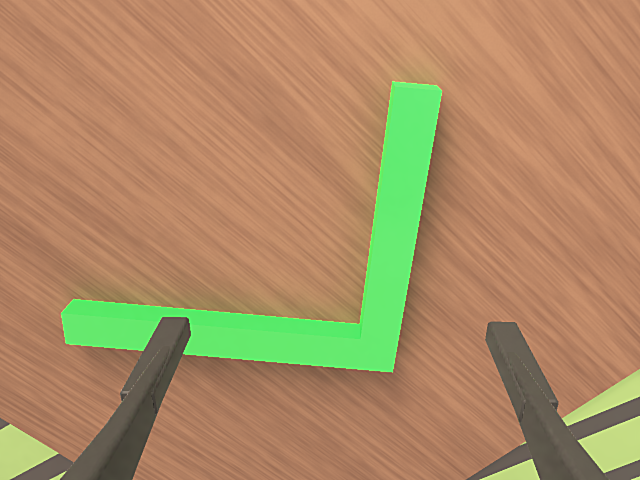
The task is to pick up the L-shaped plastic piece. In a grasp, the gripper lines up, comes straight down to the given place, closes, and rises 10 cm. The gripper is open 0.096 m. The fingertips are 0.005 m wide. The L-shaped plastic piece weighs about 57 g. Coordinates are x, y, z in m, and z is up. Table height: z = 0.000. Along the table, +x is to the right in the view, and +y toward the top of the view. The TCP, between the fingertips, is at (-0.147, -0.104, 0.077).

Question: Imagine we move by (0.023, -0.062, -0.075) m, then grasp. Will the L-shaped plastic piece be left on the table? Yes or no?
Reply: Yes
